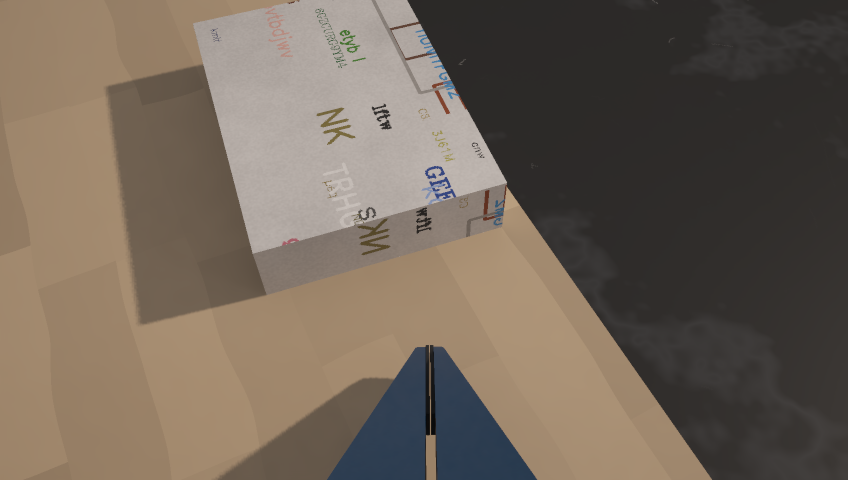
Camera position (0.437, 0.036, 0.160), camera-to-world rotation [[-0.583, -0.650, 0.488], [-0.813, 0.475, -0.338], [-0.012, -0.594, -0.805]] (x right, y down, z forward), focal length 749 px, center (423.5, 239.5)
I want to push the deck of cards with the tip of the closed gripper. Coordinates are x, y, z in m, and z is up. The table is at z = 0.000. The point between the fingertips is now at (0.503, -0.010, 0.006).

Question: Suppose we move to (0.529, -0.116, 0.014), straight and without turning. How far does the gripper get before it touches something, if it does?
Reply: All the way

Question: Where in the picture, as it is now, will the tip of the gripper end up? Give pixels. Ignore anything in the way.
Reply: (676, 82)

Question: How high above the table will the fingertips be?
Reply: 0.014 m

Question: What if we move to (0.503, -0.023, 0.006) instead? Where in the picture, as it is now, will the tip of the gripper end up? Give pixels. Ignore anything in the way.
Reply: (472, 326)
